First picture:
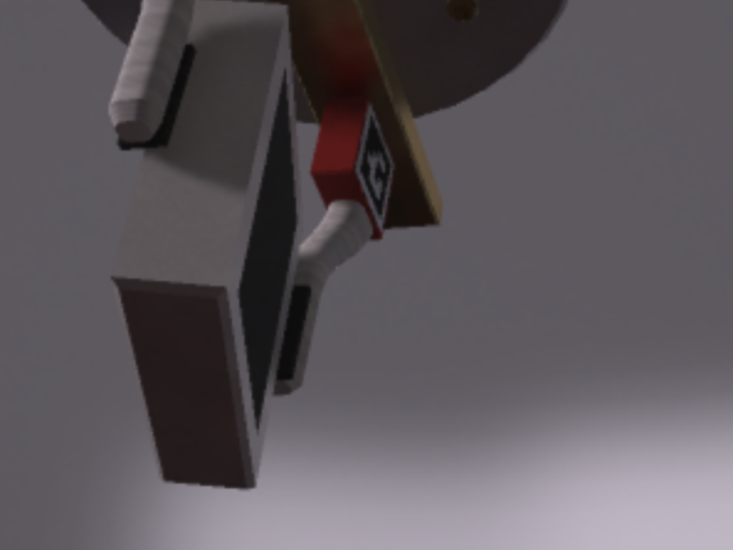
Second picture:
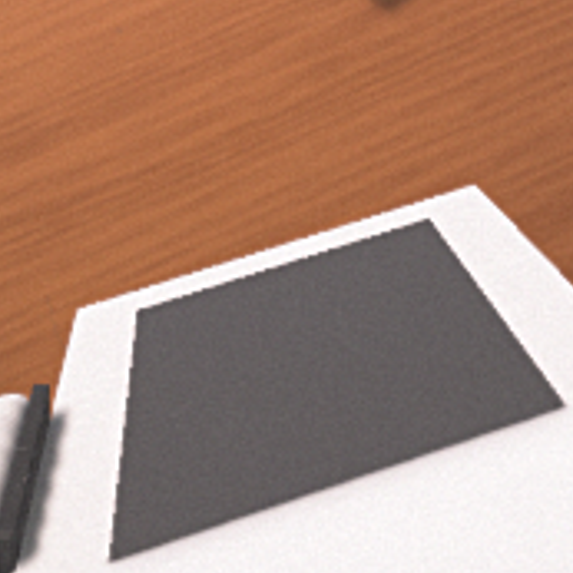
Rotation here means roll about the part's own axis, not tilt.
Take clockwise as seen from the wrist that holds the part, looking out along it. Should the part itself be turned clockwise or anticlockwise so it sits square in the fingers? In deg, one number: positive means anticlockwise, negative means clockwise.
-15
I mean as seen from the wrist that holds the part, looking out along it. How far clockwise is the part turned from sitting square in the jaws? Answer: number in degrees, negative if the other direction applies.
-15
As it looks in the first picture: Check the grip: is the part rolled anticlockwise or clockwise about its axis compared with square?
Clockwise
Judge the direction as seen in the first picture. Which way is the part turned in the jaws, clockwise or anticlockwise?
Clockwise
